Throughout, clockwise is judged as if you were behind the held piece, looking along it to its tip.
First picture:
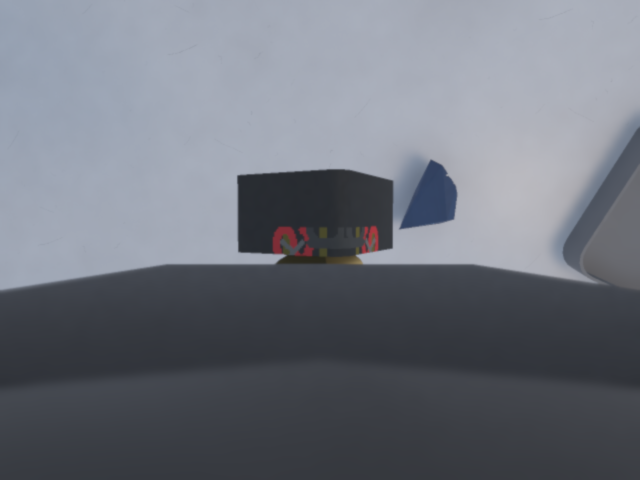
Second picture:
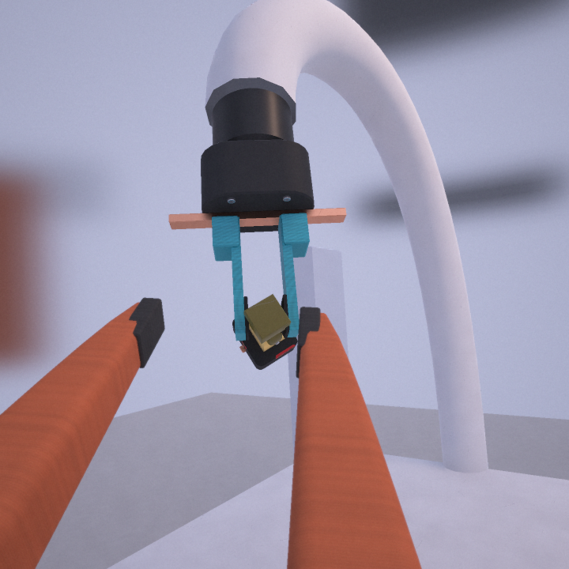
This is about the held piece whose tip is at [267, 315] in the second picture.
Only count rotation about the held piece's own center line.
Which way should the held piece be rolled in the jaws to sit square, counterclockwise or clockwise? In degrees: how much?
Counterclockwise, 28°

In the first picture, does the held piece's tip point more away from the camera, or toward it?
Away
